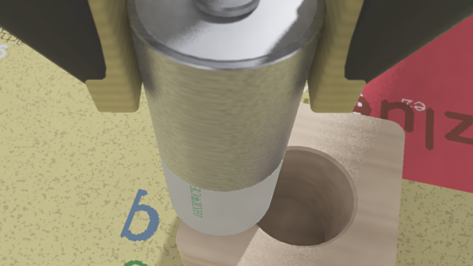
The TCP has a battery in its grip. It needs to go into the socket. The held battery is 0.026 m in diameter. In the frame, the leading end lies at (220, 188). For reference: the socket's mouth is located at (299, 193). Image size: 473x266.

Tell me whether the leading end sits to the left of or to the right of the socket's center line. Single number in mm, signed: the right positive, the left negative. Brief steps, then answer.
Leading end at (220, 188), socket at (299, 193)
Gap along the axis ≈ 2.9 mm
Pushed straight in, it lands at (220, 194)
Its miss has a component of 77.2 px to the left
Scale that way ≈ 3.86 px/mm
Offset = 77.2 / 3.86 = 20.0 mm
Answer: -20.0
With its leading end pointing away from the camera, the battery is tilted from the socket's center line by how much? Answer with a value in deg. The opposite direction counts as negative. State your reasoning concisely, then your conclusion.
If it were straight, the battery would be seen about 28° from end-on
It's seen about 30° from end-on
Its tail end leans 30 - 28 = 2° further from the camera, so its leading end points nearer to the camera
Answer: -2
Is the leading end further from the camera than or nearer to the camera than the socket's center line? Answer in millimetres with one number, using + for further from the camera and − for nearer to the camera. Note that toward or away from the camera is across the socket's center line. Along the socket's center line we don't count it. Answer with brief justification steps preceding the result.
Leading end at (220, 188), socket at (299, 193)
Gap along the axis ≈ 2.9 mm
Pushed straight in, it lands at (220, 194)
Its miss has a component of 16.0 px nearer to the camera
Scale that way ≈ 3.4 px/mm
Offset = 16.0 / 3.4 = 4.7 mm
Answer: -4.7
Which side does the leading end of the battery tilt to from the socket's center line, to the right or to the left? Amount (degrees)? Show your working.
Leading end at (220, 188)
30 mm back along its center line: (223, 105)
If it were straight, that would be at (220, 109)
The difference has a component of 1.8 px to the right
At about 5.54 px/mm, that's 1.8 / 5.54 = 0.3 mm
Its tail end leans asin(0.3 / 30) = 1° that way, so its leading end points to the left
Answer: Left, 1 degree
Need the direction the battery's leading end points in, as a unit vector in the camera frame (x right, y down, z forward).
[-0.01, 0.44, 0.90]
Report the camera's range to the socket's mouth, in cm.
9.6 cm
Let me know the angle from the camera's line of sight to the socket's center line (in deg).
30 degrees
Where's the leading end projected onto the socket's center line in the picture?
(301, 188)
